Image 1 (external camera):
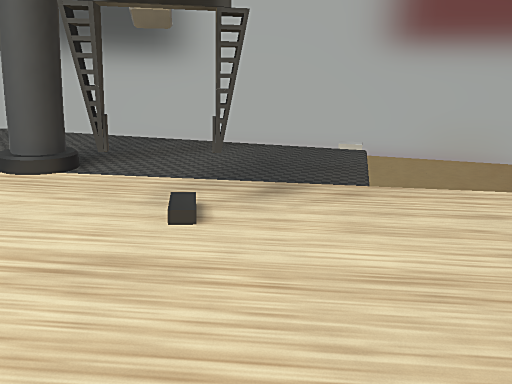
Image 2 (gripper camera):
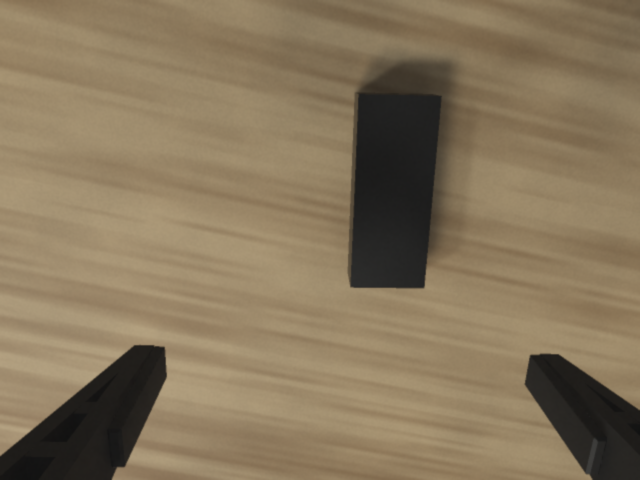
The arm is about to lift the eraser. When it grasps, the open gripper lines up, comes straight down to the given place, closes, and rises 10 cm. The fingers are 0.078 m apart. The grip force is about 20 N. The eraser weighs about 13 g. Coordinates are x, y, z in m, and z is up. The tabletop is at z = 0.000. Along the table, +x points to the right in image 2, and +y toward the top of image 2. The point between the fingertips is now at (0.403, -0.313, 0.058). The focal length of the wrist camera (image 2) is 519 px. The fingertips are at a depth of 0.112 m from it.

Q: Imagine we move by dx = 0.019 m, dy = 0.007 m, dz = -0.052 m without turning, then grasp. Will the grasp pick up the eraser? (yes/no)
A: yes

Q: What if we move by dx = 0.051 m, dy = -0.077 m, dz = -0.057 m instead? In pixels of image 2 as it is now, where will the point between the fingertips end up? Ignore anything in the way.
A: (472, 464)

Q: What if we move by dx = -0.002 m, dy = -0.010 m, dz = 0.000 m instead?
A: (339, 405)

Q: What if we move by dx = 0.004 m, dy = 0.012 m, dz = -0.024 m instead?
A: (357, 273)

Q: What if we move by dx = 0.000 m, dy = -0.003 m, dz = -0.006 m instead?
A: (346, 363)
